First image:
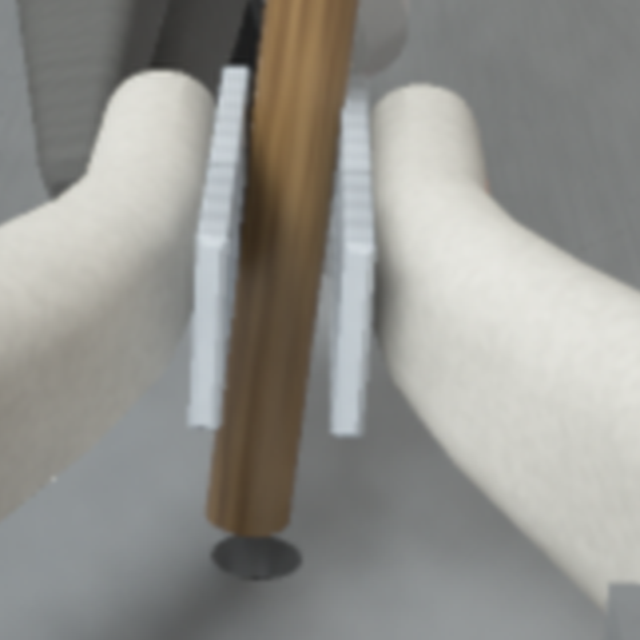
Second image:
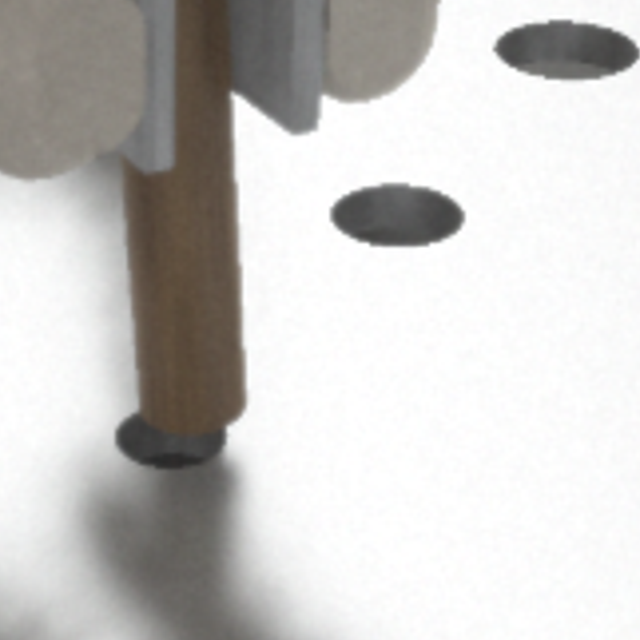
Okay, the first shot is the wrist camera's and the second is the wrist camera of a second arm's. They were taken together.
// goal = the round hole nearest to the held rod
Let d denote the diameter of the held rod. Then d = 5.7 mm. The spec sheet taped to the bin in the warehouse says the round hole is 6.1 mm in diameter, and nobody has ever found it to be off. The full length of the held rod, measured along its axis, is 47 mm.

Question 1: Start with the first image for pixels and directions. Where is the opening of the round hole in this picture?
[256, 556]
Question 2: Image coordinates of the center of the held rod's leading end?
[247, 515]
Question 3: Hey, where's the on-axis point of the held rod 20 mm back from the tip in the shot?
[282, 237]
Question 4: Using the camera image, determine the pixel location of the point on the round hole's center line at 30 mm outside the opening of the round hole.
[293, 130]
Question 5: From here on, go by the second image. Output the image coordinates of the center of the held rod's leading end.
[193, 403]
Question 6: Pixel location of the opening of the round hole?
[171, 436]
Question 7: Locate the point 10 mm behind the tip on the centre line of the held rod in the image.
[182, 239]
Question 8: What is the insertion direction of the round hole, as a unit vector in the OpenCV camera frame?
[0.04, 0.86, 0.52]
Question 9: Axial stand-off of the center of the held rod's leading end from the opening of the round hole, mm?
2.4 mm
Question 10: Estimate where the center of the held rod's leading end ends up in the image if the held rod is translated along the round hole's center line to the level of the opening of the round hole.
[194, 441]
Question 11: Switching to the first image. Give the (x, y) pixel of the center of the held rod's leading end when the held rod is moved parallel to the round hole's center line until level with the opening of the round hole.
[244, 547]
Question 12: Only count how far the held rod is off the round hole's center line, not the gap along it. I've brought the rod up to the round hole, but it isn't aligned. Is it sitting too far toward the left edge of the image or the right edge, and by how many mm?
The left edge, 0.9 mm
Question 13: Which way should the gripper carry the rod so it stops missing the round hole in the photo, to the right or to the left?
It should carry it to the right.
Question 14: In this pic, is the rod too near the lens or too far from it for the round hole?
Too far
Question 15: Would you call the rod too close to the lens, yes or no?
No
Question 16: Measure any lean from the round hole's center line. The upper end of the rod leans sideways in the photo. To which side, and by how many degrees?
Right, 2°
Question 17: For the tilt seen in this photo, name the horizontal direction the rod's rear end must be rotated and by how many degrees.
Left, 2°
